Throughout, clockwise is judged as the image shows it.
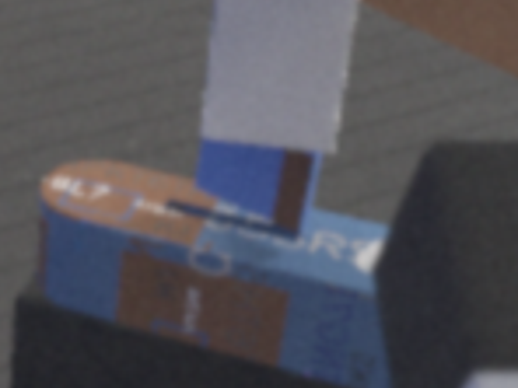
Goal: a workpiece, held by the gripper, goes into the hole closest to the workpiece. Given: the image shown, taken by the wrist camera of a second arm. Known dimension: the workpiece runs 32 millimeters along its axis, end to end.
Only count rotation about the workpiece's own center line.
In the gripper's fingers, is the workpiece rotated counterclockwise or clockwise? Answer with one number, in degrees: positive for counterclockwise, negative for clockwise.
-31.8

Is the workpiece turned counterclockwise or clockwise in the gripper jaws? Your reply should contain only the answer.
clockwise
